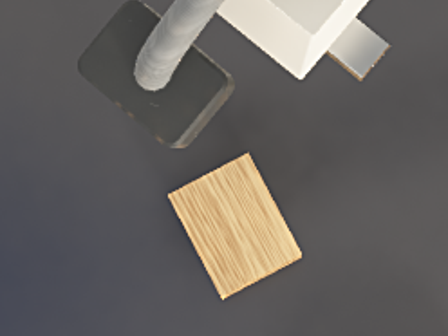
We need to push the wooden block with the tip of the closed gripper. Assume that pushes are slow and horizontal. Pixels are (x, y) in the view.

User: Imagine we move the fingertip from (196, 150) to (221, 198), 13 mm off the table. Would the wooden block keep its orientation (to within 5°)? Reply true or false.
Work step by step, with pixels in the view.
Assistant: In the view, it goes mostly down.
The center of mass is at (235, 226).
The push's line passes through the center of mass.
Pushing down, through the center of mass, slides it with almost no turn.
Answer: true
